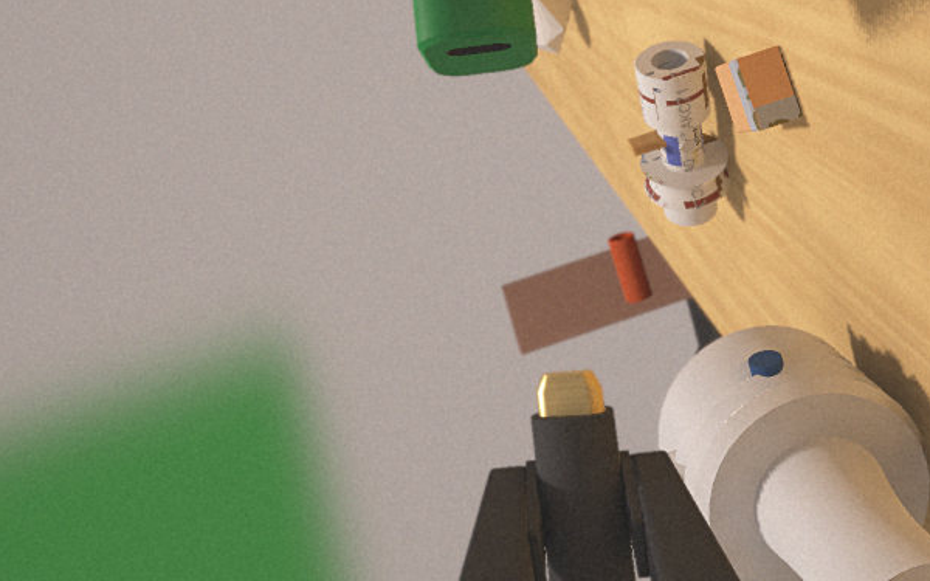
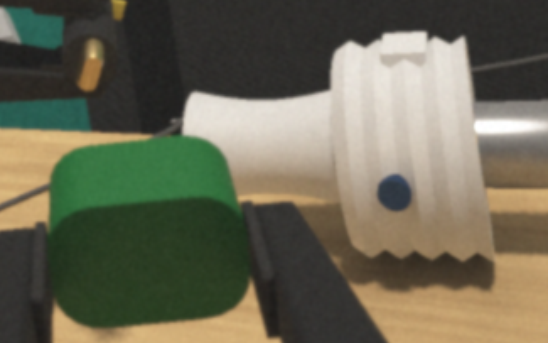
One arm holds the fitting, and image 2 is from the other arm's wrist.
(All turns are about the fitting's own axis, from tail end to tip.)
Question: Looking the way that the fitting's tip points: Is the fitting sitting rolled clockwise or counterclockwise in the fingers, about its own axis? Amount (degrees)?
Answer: 20.3 degrees counterclockwise
